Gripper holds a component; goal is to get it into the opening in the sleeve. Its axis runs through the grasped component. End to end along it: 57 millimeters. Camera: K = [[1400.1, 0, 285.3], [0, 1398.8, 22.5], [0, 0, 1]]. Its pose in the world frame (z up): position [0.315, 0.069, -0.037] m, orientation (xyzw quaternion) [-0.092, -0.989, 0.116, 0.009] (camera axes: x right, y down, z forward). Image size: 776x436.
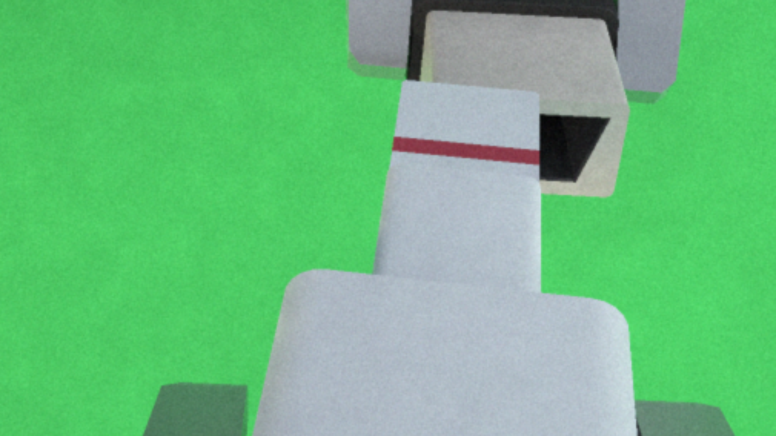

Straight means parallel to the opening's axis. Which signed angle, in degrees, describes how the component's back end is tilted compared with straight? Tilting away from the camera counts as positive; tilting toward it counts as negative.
-2°

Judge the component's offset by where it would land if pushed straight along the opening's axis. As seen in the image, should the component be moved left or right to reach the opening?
Right

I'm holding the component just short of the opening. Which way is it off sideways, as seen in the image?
Left.

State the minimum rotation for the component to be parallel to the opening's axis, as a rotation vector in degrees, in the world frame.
[-1, -4, 4]

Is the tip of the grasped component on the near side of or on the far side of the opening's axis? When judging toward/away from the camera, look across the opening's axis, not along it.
near side

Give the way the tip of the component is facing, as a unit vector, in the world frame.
[-0.27, -0.65, -0.70]

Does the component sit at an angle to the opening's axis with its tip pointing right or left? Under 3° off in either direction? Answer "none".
right

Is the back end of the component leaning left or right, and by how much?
Left, 6°

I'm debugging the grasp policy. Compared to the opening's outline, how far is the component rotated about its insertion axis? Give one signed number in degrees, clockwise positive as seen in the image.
-2°

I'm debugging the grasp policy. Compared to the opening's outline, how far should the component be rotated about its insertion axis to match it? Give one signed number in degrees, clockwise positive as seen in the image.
2°
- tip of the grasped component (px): [468, 110]
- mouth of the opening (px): [524, 146]
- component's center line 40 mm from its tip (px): [446, 405]
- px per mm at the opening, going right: 9.8
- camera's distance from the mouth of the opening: 14.7 cm
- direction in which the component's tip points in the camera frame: [0.15, -0.51, 0.85]
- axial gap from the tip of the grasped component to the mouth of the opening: 0.8 mm
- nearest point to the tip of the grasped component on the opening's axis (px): [525, 151]
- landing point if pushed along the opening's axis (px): [467, 105]
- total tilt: 6°
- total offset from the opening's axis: 7.9 mm
